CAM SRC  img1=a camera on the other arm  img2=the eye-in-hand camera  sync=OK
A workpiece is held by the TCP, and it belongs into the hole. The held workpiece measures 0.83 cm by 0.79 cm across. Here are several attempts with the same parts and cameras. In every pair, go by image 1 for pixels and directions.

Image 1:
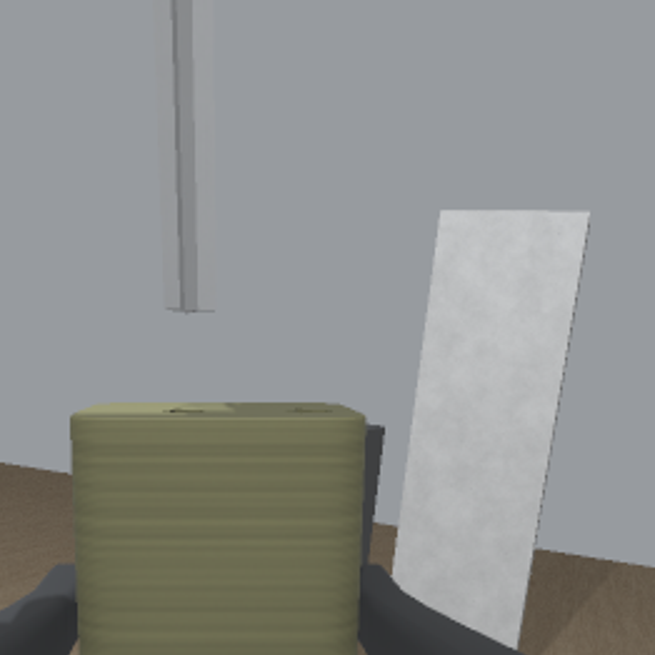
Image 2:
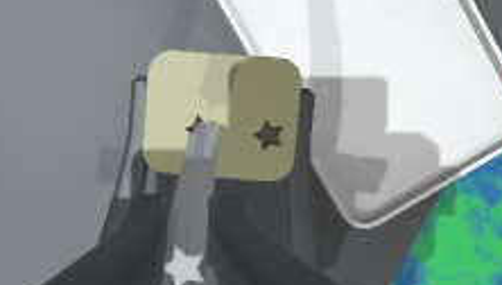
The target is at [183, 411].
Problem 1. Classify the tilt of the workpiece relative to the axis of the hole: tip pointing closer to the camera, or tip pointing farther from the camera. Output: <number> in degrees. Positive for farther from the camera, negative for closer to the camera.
11
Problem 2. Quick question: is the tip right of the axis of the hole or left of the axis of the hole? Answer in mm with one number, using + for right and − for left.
2
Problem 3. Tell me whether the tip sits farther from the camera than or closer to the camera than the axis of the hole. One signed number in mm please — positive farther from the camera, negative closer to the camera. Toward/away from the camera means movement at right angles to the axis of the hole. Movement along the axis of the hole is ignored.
1
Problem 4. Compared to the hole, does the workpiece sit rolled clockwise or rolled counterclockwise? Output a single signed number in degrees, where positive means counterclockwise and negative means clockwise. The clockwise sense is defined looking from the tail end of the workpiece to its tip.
4

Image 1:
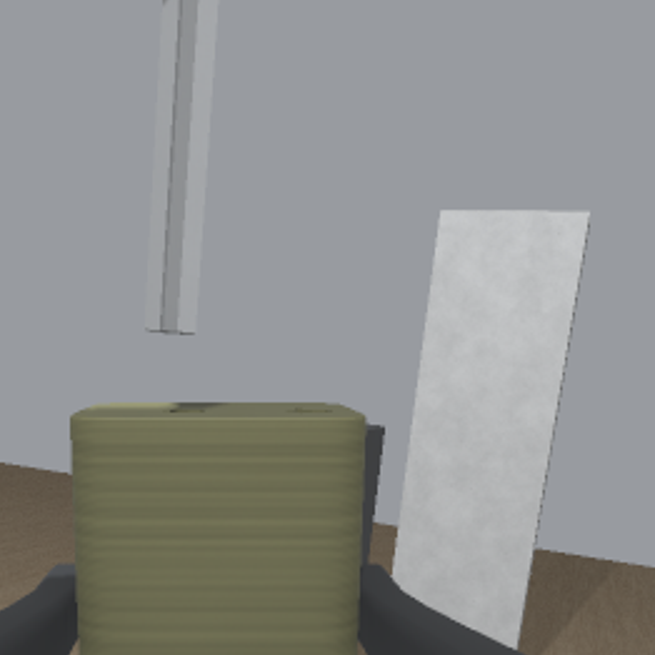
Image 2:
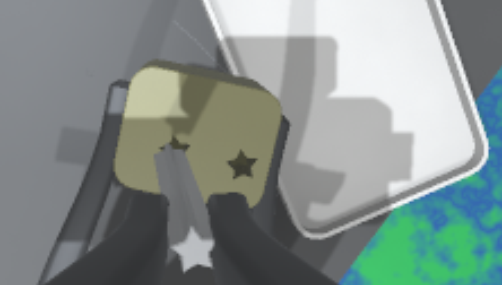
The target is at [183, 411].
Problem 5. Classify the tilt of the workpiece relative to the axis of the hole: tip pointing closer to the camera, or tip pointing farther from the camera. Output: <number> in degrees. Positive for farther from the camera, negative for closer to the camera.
0
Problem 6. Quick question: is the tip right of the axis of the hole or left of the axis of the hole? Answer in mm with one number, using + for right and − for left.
-2
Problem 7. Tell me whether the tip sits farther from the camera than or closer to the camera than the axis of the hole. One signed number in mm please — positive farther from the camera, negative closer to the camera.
0
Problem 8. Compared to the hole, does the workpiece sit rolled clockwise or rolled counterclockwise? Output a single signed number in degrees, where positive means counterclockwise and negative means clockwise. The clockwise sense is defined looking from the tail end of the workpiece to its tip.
2

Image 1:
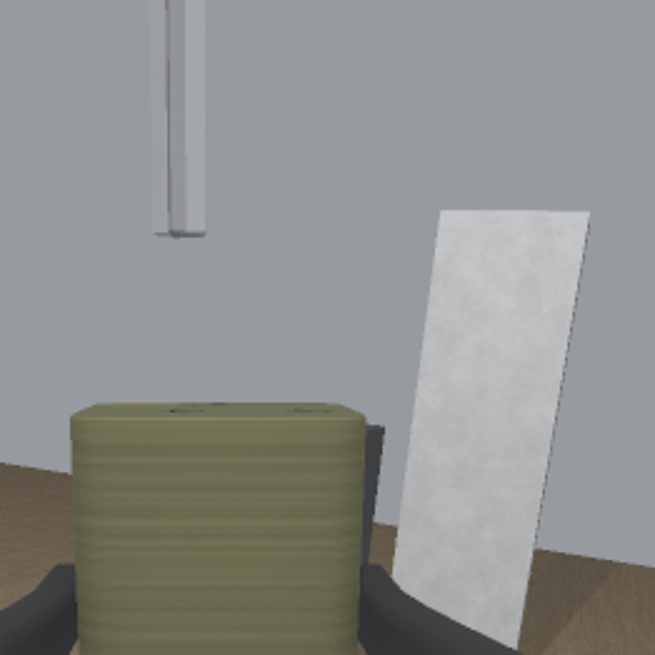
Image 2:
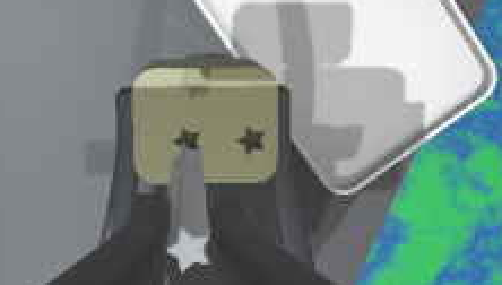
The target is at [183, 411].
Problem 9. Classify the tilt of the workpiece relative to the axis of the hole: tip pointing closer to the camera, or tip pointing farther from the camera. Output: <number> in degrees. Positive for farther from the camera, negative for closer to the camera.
0
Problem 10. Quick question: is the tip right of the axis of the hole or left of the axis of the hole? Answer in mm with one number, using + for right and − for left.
0
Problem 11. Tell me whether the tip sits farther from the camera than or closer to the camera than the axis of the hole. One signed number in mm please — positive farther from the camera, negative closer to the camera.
0
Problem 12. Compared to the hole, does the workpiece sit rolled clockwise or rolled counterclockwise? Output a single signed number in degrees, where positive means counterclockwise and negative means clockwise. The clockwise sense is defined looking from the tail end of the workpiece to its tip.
0

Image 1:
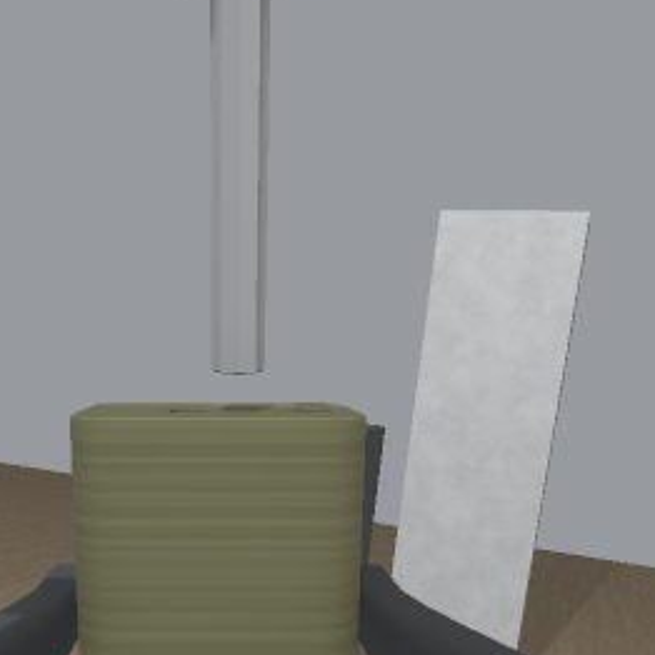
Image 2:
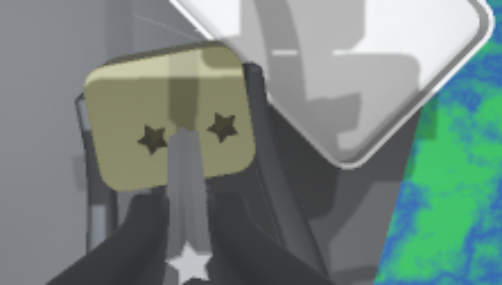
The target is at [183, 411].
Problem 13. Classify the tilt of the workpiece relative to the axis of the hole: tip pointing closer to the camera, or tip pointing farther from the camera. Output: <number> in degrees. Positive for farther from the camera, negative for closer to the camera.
6
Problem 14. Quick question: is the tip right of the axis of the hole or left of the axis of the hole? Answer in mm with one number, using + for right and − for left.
9
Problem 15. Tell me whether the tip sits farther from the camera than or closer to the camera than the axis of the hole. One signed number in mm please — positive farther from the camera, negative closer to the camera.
0
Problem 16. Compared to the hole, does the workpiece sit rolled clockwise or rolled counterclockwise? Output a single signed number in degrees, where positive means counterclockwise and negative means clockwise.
-18

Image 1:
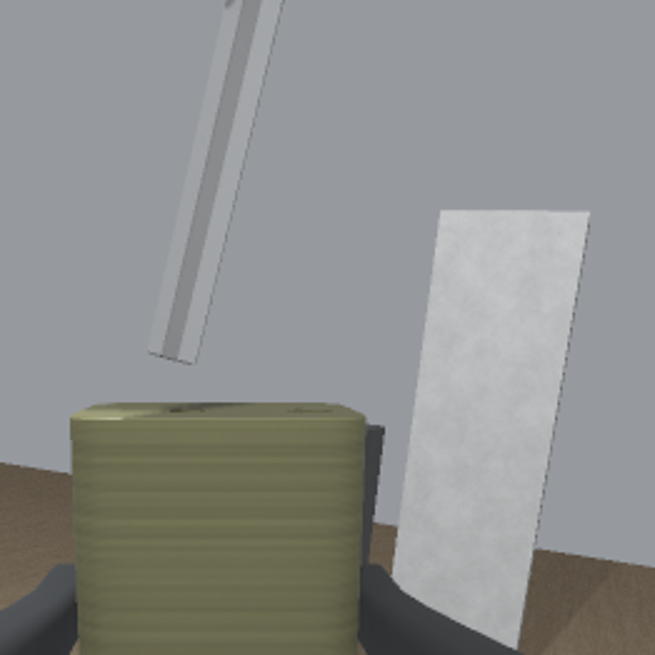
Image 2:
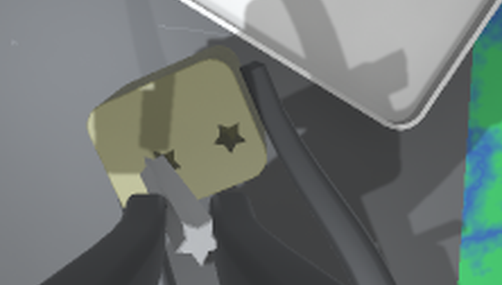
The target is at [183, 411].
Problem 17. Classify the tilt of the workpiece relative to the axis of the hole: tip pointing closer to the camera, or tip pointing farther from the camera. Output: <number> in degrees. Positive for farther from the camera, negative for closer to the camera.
1
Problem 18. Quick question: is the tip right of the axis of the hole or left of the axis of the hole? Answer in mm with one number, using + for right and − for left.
-2
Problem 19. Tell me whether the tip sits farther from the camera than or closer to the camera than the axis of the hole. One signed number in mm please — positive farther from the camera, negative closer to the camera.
1
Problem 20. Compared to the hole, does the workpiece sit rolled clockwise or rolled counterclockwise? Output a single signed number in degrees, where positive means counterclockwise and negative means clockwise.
-1
